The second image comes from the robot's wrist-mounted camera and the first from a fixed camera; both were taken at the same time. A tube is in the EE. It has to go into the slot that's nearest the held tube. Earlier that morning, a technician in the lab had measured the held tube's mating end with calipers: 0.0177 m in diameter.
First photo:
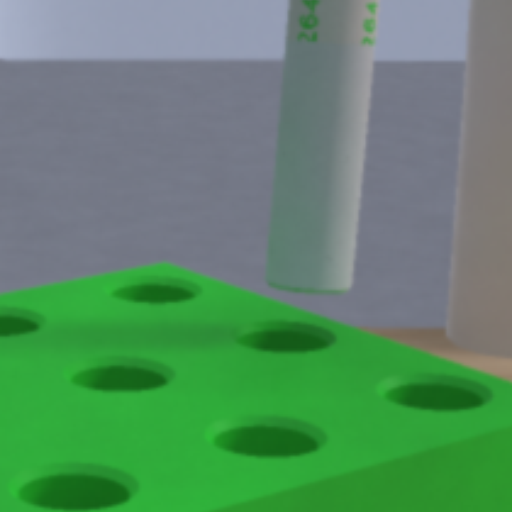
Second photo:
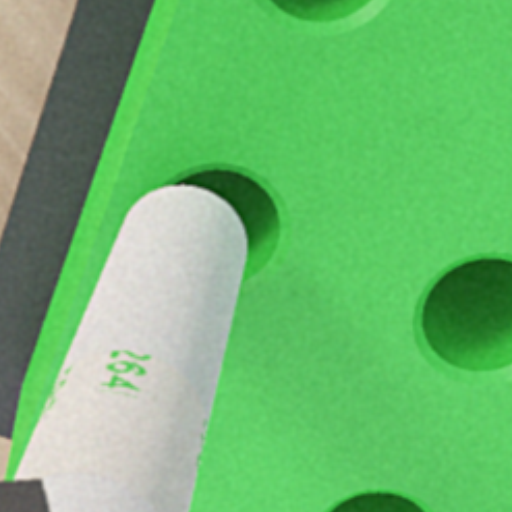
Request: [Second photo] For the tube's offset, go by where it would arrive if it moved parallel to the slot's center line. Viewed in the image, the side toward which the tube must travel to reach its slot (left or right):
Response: Right

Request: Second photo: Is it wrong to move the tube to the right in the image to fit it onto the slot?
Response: No

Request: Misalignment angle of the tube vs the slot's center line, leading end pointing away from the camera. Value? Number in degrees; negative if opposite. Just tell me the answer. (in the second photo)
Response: -1

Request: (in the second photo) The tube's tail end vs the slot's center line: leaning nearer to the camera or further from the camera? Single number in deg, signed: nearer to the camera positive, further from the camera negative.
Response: -1

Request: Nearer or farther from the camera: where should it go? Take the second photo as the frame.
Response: farther

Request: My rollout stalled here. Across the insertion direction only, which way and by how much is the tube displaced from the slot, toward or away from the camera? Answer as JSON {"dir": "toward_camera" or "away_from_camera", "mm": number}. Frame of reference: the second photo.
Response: {"dir": "toward_camera", "mm": 2.8}

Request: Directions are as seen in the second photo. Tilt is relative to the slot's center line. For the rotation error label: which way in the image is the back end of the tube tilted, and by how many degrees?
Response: Left, 8°

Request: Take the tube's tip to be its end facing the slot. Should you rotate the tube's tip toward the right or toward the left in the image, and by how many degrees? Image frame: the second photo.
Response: Toward the left, 8°
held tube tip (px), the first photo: (307, 287)
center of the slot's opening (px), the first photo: (283, 336)
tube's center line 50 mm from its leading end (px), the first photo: (330, 38)
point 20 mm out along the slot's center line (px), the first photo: (287, 241)
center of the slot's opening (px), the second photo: (216, 233)
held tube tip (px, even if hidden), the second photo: (184, 242)
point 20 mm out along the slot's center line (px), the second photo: (220, 288)
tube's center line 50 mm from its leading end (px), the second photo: (125, 423)
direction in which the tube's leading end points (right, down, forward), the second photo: [0.20, -0.43, 0.88]
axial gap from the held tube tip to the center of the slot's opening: 9.7 mm
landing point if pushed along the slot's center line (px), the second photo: (183, 217)
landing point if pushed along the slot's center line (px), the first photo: (305, 333)

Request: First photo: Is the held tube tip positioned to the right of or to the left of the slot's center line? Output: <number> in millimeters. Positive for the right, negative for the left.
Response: 4.5
